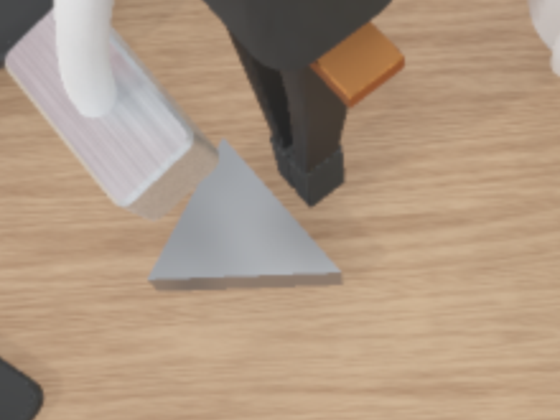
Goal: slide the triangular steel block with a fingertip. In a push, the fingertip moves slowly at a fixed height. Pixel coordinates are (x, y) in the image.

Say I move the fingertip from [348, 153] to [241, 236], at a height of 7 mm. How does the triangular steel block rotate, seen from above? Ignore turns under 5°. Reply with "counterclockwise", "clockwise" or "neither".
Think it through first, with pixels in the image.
In the image, it goes mostly left.
The center of mass is at [240, 235].
The push's line passes through the center of mass.
Pushing left, through the center of mass, slides it with almost no turn.
Answer: neither
